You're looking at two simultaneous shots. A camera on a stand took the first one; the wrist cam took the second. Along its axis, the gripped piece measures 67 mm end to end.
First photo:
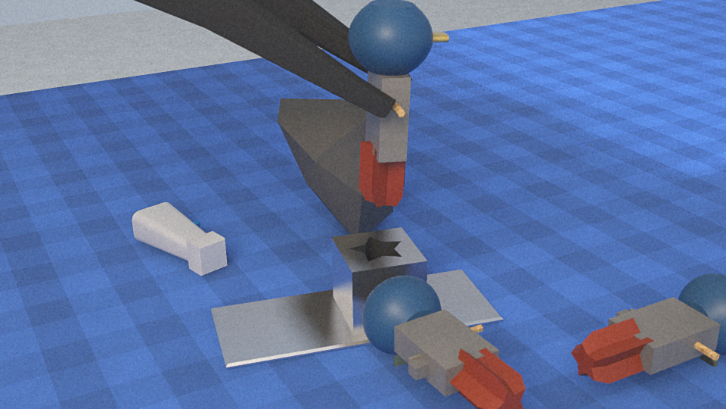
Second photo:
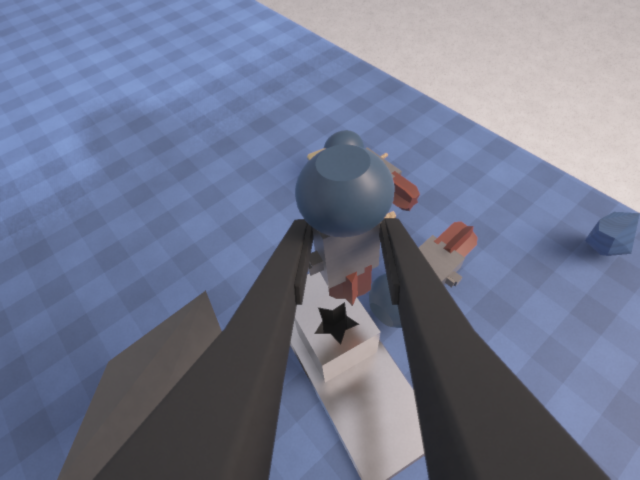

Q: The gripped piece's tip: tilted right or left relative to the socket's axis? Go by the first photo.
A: left
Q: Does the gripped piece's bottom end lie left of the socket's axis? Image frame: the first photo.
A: no
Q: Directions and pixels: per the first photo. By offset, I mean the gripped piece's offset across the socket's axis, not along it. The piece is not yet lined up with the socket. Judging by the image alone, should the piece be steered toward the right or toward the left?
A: Toward the left
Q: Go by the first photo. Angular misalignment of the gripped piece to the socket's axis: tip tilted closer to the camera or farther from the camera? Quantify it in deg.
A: closer, 1°
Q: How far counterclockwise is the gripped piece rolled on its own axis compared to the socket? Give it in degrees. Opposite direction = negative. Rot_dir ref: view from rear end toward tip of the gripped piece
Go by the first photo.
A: -4
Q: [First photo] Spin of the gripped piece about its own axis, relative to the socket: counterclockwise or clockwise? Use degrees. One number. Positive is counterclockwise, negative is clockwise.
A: -4
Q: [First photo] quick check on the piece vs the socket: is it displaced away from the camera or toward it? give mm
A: toward the camera, 6 mm
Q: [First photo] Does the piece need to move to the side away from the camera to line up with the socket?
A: Yes
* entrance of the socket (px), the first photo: (378, 248)
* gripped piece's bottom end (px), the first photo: (382, 201)
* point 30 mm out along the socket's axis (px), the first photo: (377, 171)
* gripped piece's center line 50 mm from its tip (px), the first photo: (389, 57)
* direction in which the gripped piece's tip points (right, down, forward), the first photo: [-0.03, 0.92, 0.39]
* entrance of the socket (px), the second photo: (335, 322)
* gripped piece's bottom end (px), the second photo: (349, 292)
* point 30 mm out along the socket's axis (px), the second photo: (333, 289)
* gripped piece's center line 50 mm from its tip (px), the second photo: (345, 206)
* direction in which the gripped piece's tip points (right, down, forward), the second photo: [0.08, 0.60, 0.79]
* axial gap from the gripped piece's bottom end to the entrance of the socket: 2.1 cm
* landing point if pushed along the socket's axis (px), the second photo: (348, 315)
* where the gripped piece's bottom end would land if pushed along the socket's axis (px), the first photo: (383, 257)
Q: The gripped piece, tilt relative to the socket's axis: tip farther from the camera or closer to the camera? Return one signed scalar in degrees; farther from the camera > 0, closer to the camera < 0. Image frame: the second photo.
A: -2
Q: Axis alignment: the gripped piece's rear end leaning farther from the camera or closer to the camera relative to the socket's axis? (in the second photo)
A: farther
